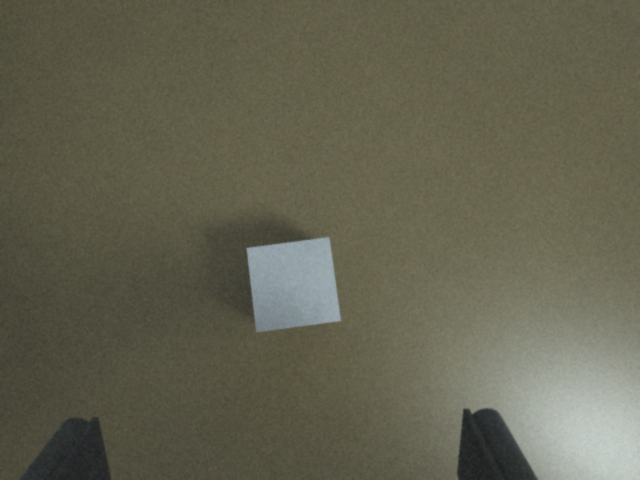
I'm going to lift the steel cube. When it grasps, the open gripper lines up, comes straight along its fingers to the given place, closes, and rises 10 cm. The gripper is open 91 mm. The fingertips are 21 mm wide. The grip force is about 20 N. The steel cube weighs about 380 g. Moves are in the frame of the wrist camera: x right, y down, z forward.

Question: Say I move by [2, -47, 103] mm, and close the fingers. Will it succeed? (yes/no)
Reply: yes

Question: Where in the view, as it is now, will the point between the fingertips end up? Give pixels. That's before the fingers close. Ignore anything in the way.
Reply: [305, 252]
